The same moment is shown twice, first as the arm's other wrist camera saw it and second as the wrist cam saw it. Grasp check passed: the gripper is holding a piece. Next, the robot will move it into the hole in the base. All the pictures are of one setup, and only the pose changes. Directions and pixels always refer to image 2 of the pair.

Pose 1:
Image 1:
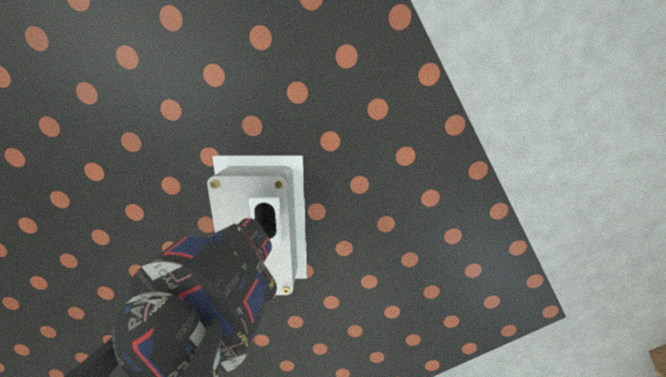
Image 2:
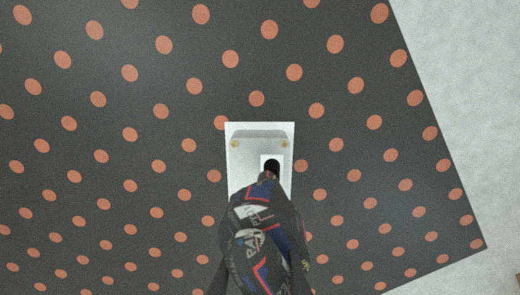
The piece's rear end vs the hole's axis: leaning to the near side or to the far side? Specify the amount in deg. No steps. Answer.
near side, 1°
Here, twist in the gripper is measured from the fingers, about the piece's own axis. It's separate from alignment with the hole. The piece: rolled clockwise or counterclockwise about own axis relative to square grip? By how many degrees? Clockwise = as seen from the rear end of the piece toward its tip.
counterclockwise, 29°
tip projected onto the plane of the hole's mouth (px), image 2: [269, 175]
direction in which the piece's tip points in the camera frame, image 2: [0.10, -0.31, 0.95]
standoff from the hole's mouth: 18.4 mm

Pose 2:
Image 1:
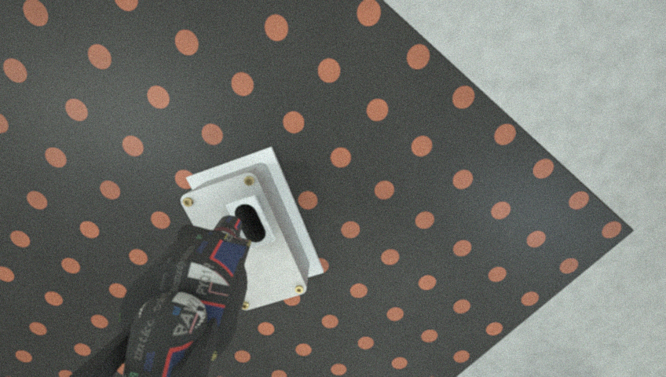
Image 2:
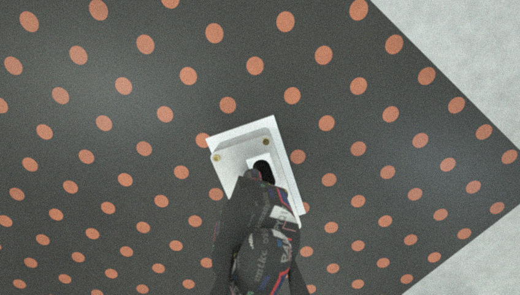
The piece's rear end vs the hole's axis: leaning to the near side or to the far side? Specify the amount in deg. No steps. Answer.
far side, 2°
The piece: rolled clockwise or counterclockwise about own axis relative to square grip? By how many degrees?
clockwise, 20°
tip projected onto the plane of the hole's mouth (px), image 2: [249, 179]
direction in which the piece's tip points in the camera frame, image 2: [-0.10, -0.33, 0.94]
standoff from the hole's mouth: 7.2 mm
